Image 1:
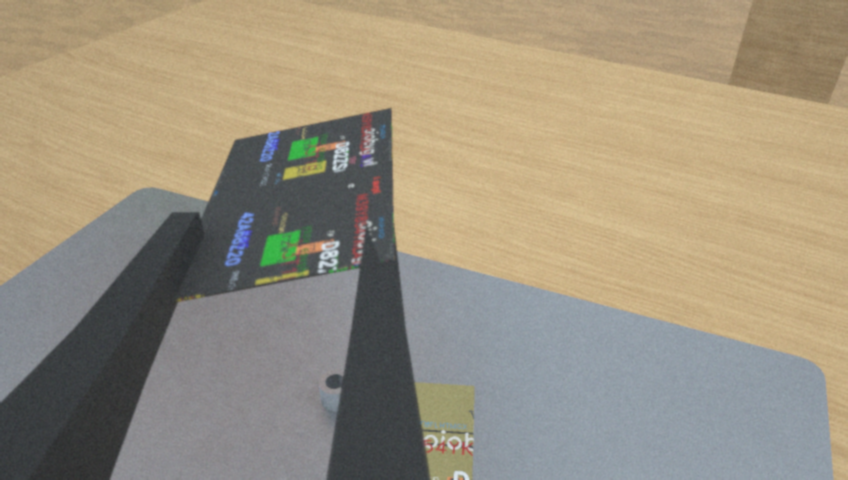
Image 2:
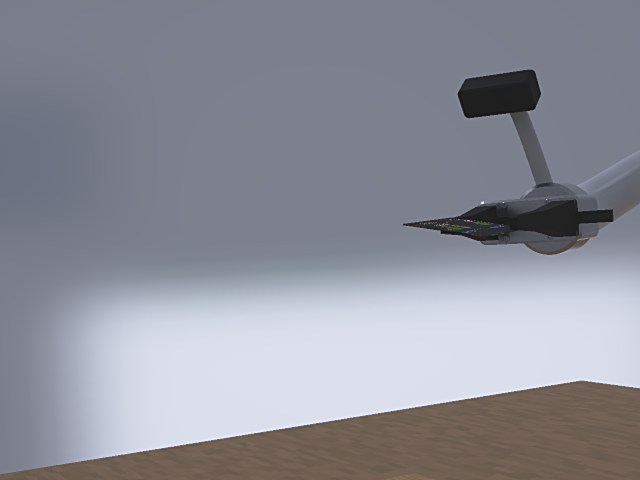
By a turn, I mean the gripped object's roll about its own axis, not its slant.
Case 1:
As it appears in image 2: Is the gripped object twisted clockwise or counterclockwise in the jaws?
clockwise
